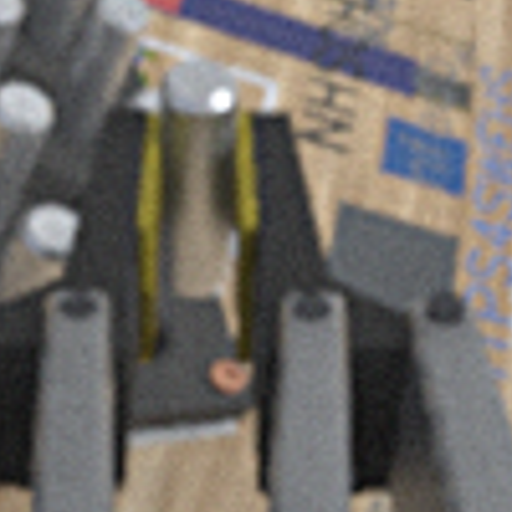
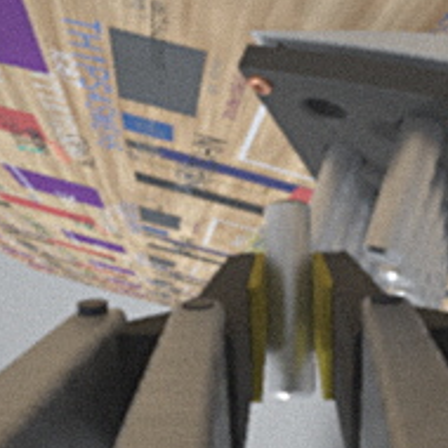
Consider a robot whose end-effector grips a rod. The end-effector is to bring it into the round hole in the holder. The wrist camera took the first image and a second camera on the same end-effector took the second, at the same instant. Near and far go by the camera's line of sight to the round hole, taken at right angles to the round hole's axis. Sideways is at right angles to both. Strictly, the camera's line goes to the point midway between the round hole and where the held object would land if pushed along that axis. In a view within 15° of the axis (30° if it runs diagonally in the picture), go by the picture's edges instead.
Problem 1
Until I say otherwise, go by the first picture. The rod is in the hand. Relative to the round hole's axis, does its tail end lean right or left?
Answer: left
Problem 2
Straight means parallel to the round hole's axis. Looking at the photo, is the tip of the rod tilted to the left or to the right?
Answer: To the right.
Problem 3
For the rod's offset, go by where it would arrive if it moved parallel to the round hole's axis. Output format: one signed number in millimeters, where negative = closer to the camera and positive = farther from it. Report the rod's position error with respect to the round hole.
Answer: -5.6
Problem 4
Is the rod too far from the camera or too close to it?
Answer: Too close to the camera, by 5.6 mm.
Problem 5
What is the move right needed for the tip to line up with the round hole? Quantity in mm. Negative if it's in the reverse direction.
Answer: -3.0
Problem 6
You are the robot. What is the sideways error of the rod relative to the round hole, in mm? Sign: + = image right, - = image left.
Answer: +3.0 mm
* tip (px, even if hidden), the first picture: (196, 275)
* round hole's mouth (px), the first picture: (138, 332)
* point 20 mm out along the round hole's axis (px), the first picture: (176, 274)
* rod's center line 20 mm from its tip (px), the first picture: (197, 199)
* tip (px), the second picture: (287, 203)
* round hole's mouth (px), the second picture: (324, 112)
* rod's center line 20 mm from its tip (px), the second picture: (289, 285)
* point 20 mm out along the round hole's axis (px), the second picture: (300, 178)
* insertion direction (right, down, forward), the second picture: [0.34, -0.92, 0.18]
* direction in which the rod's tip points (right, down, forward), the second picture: [-0.02, -0.98, 0.20]
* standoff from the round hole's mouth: 28.9 mm
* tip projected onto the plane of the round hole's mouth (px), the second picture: (324, 101)
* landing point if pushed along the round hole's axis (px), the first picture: (138, 360)
